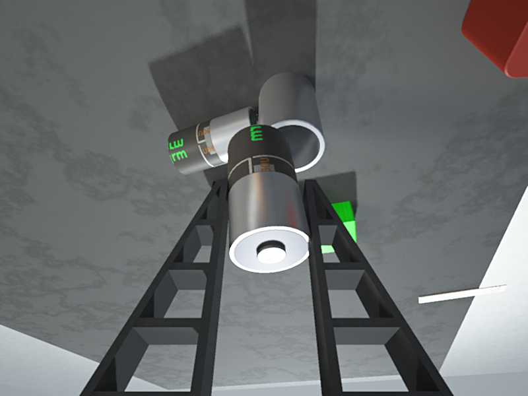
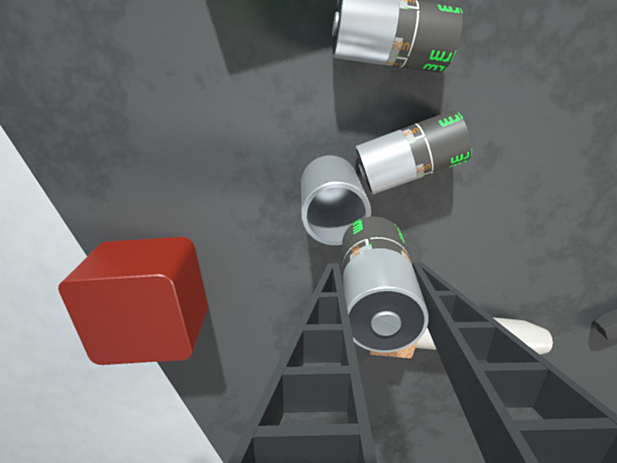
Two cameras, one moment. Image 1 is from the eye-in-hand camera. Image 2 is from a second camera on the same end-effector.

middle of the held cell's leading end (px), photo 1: [258, 150]
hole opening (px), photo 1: [291, 148]
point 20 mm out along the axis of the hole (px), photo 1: [293, 179]
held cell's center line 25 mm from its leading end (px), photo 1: [264, 193]
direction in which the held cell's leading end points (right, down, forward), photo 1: [-0.09, -0.73, 0.67]
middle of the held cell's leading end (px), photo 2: [372, 243]
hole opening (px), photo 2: [336, 215]
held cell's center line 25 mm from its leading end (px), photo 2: [377, 276]
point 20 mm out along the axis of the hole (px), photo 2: [340, 236]
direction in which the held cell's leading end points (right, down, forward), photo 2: [0.07, -0.45, 0.89]
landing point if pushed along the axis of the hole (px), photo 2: [367, 231]
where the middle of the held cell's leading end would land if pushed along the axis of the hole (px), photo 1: [259, 134]
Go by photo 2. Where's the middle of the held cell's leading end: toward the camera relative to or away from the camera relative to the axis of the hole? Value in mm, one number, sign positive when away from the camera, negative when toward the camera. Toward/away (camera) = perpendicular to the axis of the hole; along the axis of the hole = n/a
12.6
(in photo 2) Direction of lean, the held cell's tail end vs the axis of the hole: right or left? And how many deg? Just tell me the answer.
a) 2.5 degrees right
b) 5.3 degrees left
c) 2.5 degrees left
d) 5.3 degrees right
b
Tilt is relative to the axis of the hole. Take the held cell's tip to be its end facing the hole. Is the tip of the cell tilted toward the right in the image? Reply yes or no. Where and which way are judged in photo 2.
yes
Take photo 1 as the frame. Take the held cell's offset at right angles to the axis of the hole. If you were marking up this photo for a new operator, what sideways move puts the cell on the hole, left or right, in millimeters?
Right, 14.4 mm
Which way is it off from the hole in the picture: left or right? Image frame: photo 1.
Left
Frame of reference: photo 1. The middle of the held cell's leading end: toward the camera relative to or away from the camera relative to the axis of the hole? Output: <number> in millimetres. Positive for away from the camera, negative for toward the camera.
-9.1
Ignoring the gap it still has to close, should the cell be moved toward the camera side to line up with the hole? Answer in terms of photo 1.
No
